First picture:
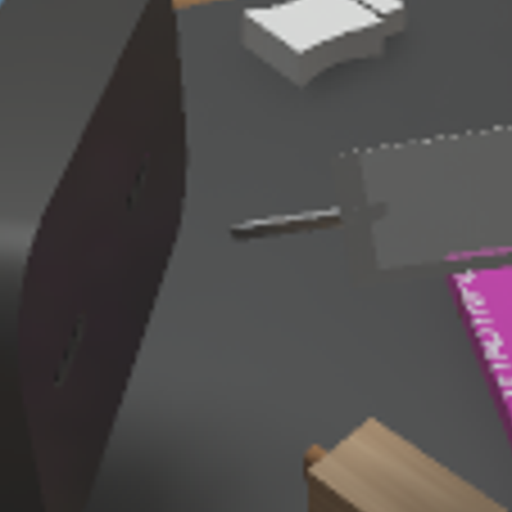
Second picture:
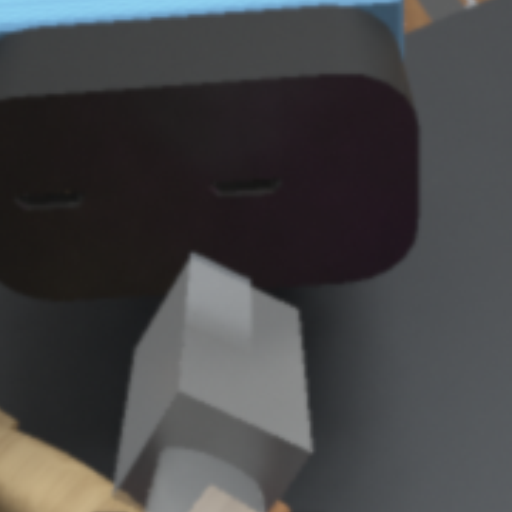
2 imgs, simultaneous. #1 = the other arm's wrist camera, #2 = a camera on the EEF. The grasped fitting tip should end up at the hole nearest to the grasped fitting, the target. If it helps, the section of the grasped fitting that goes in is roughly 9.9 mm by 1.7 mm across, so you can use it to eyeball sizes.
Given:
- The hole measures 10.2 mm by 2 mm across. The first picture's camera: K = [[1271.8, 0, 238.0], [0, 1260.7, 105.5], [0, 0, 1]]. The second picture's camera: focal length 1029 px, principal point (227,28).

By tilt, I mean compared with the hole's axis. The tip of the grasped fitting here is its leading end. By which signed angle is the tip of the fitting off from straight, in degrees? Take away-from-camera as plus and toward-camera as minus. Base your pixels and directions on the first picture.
+9°
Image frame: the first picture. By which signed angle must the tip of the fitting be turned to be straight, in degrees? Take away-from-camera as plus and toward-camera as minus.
-9°
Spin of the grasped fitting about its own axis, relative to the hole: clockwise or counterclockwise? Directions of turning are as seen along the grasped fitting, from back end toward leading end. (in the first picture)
Clockwise
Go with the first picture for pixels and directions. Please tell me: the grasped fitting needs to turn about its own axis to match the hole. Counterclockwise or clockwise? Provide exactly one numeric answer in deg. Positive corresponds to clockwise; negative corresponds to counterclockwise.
-33
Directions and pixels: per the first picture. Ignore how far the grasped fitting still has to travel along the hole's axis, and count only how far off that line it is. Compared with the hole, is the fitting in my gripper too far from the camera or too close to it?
It's too close to the camera.
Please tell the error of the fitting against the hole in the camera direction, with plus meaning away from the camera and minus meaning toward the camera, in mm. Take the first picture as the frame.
-1.7 mm
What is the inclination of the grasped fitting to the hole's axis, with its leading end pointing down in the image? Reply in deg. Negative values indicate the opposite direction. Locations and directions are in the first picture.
12
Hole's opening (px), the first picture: (137,185)
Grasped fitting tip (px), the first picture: (242,231)
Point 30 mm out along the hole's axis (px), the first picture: (369,202)
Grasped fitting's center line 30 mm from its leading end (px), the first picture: (479,197)
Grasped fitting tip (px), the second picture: (218,270)
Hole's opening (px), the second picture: (245,187)
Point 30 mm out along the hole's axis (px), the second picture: (248,341)
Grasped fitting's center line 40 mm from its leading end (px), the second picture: (211,465)
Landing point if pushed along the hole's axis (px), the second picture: (219,202)
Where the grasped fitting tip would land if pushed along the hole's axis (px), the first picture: (131,222)
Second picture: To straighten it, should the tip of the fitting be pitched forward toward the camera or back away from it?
The tip should be pitched forward toward the camera.
